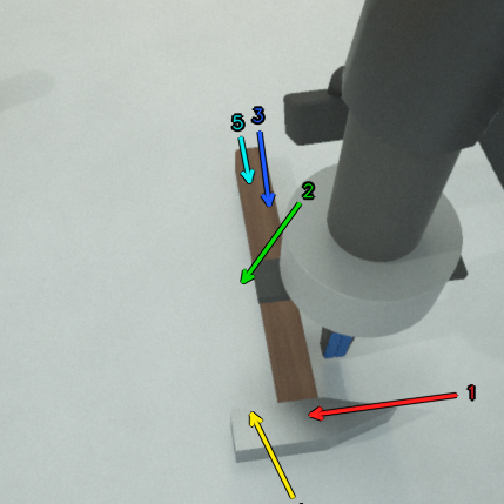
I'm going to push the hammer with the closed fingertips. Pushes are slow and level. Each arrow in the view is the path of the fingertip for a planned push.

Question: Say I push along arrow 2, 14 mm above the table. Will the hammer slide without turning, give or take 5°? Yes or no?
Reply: No
